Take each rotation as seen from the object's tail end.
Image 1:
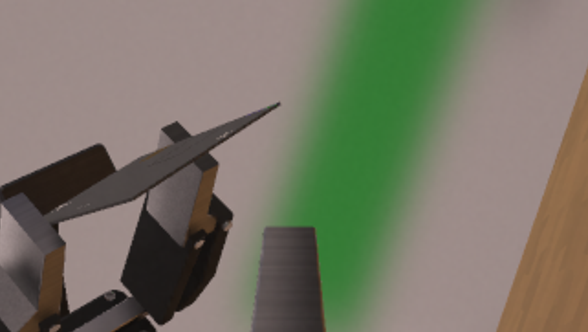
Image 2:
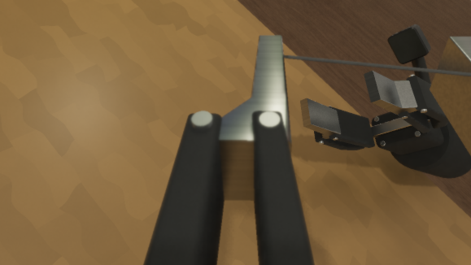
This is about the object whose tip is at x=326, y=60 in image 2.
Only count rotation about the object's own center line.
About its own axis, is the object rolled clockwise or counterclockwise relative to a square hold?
clockwise

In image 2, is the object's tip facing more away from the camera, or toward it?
away
